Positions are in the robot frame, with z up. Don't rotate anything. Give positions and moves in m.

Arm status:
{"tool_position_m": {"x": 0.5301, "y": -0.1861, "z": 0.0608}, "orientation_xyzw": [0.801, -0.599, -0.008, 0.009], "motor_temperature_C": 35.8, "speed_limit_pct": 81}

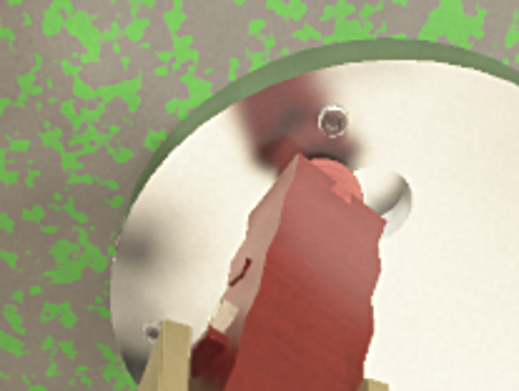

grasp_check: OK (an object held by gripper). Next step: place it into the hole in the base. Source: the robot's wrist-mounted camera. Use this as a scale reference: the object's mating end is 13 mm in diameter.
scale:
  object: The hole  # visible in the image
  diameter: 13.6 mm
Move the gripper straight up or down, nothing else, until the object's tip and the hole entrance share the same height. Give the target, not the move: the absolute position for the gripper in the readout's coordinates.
{"x": 0.5301, "y": -0.1861, "z": 0.0579}
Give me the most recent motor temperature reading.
35.8 C
